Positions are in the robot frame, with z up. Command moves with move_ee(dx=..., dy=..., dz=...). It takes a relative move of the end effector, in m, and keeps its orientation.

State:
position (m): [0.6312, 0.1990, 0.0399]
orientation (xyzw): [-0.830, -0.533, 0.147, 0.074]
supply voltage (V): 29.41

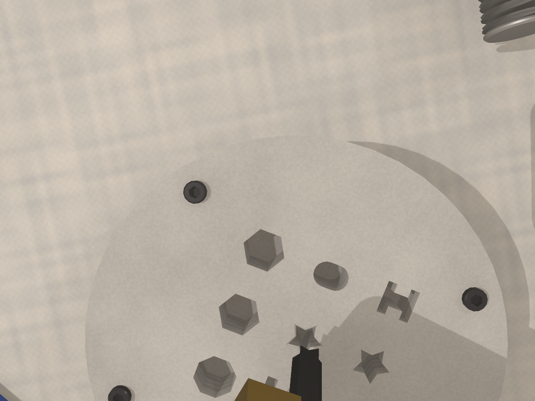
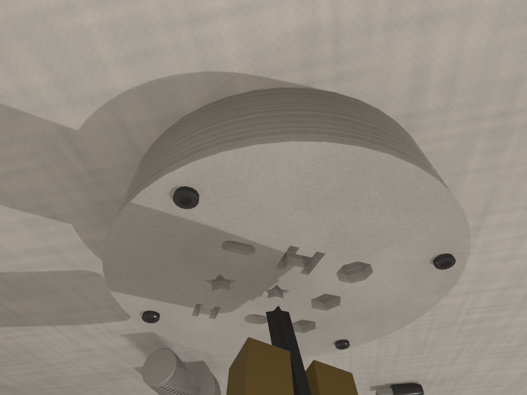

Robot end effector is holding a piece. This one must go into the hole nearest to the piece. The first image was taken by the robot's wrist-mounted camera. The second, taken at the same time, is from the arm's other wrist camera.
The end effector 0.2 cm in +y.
move_ee(dx=0.0000, dy=0.0020, dz=0.0000)
